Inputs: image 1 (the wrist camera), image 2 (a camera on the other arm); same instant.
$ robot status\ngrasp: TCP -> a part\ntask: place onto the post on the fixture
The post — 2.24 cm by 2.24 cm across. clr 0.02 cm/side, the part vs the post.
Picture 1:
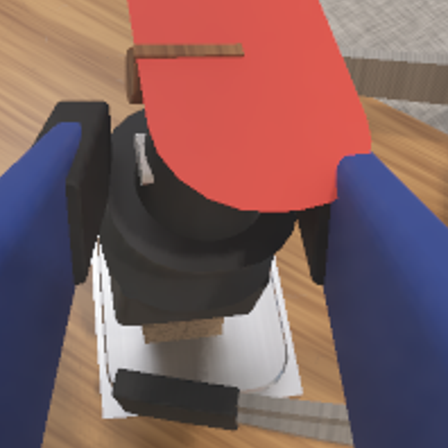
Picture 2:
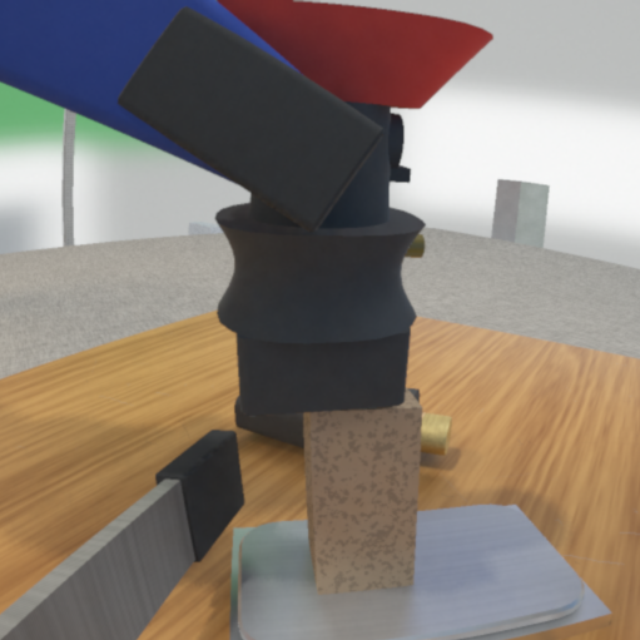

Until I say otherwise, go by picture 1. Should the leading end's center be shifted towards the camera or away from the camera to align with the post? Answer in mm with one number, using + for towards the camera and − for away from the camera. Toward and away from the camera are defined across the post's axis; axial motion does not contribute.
-9

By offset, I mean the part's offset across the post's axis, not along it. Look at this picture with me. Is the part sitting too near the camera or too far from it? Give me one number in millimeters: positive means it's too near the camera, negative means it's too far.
+9 mm

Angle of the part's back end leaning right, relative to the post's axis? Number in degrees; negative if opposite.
+10

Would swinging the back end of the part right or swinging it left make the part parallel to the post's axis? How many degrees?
left, 10 deg

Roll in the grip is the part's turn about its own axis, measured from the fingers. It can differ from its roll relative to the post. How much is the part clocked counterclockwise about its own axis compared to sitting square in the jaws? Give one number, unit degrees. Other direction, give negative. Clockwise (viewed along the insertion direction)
+11

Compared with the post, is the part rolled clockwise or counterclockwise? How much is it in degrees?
counterclockwise, 3 deg

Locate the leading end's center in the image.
(175, 259)

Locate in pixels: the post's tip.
(173, 232)

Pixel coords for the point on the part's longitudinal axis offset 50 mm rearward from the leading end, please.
(217, 129)

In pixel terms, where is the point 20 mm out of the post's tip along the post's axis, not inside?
(170, 188)

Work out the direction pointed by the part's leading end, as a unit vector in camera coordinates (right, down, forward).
[-0.18, 0.68, 0.71]

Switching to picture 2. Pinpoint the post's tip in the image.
(358, 392)

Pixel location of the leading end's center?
(314, 374)

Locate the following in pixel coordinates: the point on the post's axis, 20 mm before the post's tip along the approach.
(360, 299)

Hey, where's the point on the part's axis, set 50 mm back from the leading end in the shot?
(324, 127)

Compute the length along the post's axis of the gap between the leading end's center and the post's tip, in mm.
4 mm

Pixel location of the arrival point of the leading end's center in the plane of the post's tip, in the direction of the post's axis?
(314, 392)

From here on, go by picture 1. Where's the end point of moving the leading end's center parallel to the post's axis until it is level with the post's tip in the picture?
(176, 266)
